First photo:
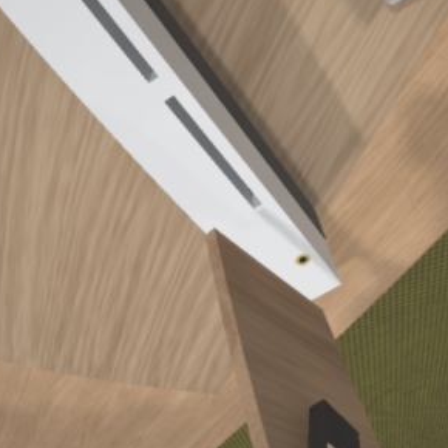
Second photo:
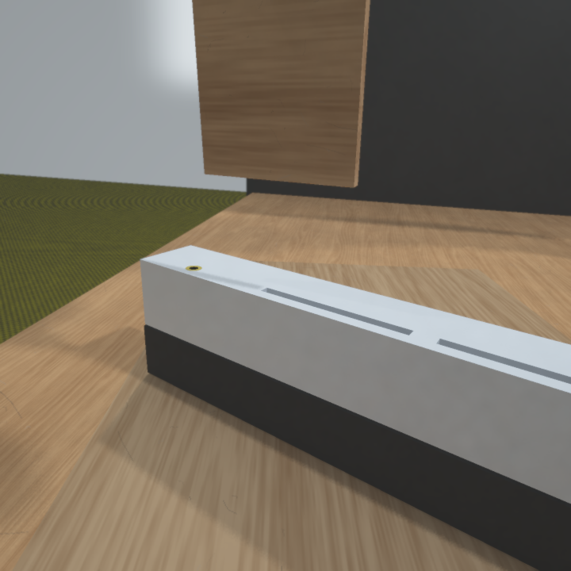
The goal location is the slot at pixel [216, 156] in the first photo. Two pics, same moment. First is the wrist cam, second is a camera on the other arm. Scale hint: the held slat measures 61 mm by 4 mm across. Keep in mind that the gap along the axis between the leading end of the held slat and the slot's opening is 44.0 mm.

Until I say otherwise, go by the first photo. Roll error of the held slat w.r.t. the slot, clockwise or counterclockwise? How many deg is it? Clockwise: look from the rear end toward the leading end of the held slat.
Counterclockwise, 8°
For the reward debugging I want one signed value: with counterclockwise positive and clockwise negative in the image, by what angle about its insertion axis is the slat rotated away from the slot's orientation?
8°
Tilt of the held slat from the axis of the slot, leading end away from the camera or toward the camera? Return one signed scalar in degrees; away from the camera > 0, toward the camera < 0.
1
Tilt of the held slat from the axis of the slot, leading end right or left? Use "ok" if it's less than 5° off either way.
ok
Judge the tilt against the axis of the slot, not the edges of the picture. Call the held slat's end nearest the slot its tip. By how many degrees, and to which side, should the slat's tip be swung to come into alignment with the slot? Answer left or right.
3 degrees, right
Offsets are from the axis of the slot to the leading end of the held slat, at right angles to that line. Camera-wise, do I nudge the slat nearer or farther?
nearer
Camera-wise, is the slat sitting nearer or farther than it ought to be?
farther
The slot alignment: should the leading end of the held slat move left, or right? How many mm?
Left, 11.0 mm
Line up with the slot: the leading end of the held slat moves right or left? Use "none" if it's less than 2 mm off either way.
Left
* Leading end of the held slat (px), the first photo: (269, 275)
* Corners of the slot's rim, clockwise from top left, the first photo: (163, 101), (173, 94), (262, 203), (253, 209)
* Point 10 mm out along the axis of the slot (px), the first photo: (218, 170)
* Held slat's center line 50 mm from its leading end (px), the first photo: (309, 393)
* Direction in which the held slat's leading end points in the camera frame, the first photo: [-0.30, -0.61, 0.73]
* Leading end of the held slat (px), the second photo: (275, 179)
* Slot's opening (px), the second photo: (330, 308)
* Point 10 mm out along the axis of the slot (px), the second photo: (332, 283)
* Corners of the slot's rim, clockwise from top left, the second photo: (260, 290), (267, 287), (413, 330), (409, 335)
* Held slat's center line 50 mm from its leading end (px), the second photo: (274, 21)
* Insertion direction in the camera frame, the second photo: [-0.04, 0.93, 0.36]
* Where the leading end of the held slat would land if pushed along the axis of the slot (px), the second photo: (271, 291)
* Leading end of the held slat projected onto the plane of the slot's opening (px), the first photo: (252, 201)
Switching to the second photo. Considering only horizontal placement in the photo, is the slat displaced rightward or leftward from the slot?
It's displaced leftward.
